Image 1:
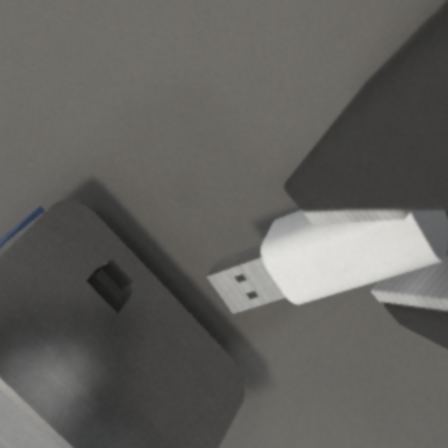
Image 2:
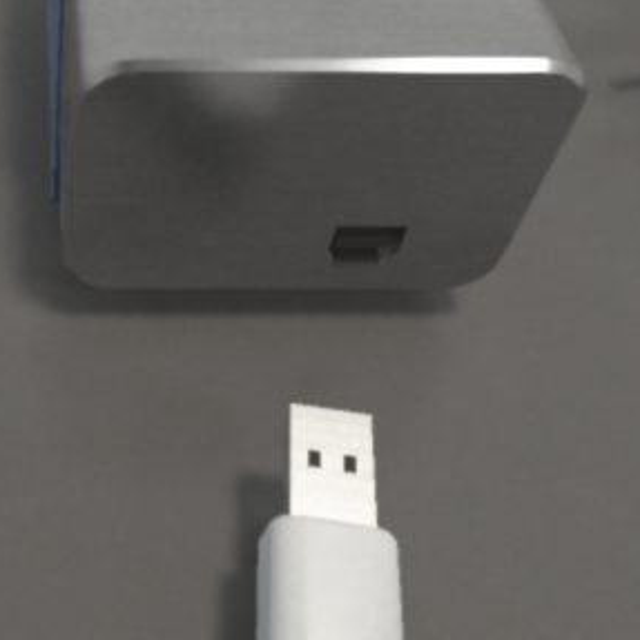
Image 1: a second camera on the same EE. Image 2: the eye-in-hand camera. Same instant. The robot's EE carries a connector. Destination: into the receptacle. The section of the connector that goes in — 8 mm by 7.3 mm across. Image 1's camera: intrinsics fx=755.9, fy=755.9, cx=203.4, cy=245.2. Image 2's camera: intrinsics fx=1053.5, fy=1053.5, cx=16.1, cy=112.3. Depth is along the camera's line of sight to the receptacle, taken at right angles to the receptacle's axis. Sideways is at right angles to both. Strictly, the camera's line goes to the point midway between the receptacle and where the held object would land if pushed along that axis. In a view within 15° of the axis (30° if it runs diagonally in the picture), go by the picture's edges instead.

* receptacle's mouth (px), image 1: (112, 283)
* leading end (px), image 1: (226, 282)
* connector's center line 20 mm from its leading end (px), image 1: (328, 247)
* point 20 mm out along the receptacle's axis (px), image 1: (176, 246)
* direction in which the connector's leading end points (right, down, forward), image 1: [-0.76, 0.29, 0.58]
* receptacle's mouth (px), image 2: (364, 246)
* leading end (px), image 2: (322, 420)
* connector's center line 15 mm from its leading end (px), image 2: (326, 569)
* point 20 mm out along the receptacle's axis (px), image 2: (408, 395)
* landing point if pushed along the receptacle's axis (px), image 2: (283, 247)
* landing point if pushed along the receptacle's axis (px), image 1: (148, 320)
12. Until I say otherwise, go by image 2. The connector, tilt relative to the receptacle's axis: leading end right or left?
right
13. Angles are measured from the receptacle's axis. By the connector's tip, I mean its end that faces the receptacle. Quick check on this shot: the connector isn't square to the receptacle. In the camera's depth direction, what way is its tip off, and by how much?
Toward the camera, 3°
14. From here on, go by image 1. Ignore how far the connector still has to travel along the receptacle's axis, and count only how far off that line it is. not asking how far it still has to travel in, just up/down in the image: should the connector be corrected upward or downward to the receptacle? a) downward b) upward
b
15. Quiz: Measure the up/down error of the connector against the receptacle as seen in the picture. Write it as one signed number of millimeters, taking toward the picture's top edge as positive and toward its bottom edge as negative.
-9.1 mm
